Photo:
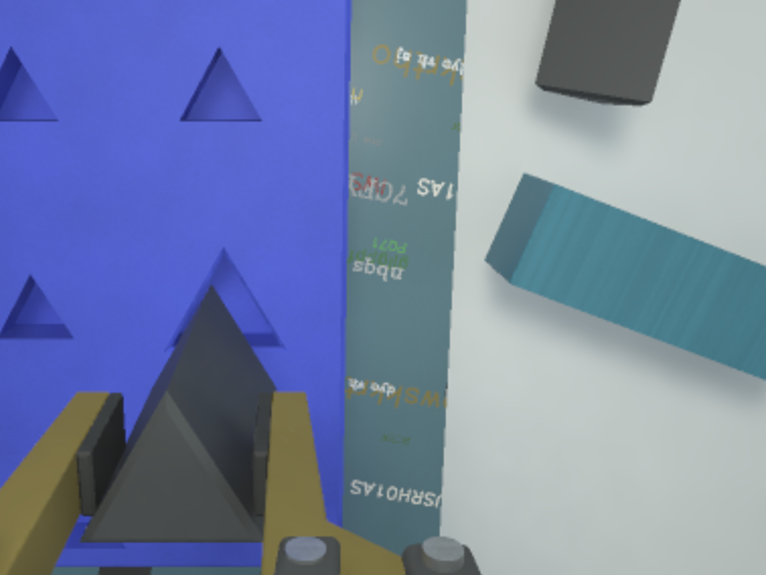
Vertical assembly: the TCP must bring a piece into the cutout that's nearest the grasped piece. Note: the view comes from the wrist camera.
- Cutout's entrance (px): [225, 317]
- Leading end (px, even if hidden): [214, 351]
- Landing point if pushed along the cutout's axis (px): [224, 318]
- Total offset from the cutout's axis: 0.3 mm
